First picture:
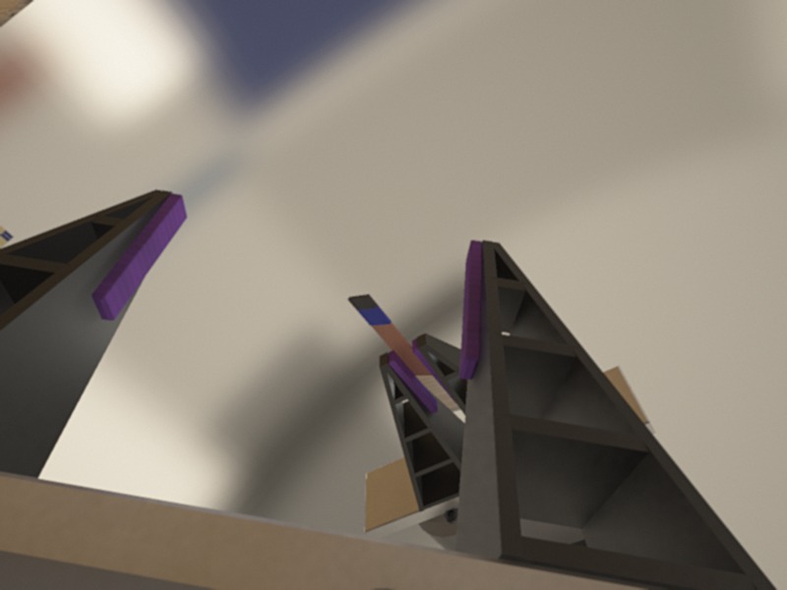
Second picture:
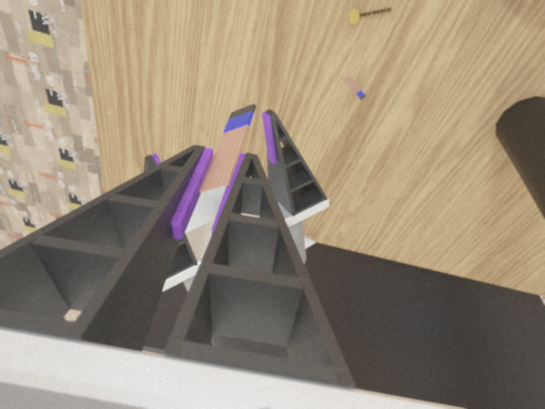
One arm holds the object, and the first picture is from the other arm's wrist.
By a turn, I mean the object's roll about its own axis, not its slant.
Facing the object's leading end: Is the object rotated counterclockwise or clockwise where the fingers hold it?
Clockwise

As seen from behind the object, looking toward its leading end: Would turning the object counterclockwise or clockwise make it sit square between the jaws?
Clockwise

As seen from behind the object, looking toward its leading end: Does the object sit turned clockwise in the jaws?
No
